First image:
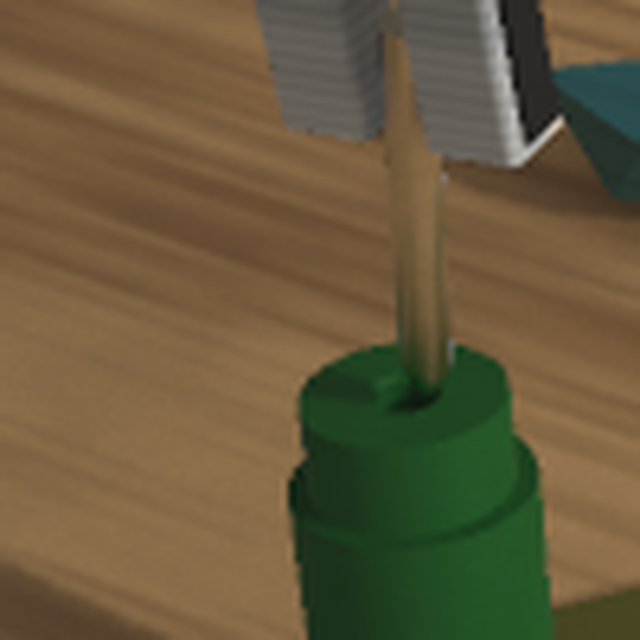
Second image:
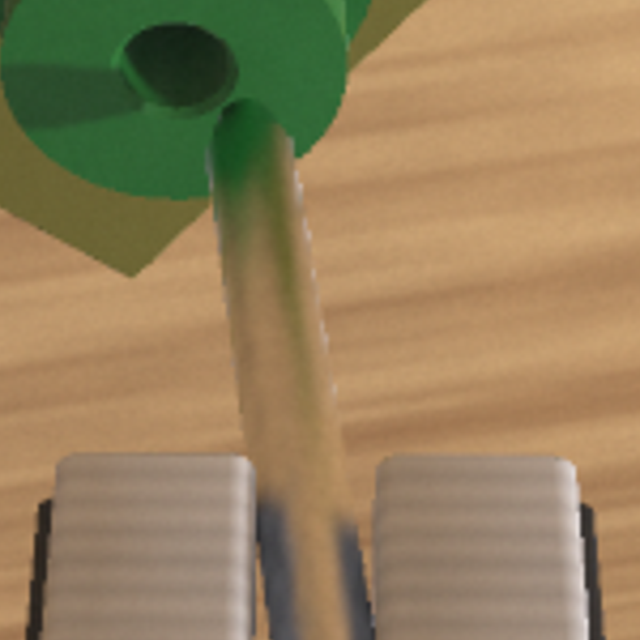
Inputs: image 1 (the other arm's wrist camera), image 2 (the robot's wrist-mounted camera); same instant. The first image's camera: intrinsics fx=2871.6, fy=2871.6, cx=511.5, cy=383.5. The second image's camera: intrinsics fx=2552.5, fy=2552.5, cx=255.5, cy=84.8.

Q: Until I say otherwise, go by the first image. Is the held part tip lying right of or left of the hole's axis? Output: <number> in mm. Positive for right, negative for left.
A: 2
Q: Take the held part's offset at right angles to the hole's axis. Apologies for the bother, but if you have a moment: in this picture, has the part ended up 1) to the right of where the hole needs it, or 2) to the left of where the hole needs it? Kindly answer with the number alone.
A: 1
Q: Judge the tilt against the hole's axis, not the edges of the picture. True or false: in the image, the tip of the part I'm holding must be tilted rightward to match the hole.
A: True
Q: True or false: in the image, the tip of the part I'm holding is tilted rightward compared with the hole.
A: False
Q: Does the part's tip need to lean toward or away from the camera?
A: It needs to lean toward the camera.
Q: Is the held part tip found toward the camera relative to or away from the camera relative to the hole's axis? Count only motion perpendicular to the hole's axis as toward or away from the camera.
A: Toward
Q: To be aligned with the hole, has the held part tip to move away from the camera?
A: Yes
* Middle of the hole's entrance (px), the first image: (403,393)
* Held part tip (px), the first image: (428,384)
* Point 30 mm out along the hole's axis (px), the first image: (369,89)
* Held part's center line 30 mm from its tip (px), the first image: (409,92)
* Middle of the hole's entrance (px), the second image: (174,71)
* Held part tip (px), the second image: (244,116)
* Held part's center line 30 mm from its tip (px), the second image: (312,566)
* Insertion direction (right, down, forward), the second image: [-0.01, -0.64, 0.76]
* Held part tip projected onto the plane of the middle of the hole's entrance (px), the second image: (244,87)
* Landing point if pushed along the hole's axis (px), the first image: (431,408)
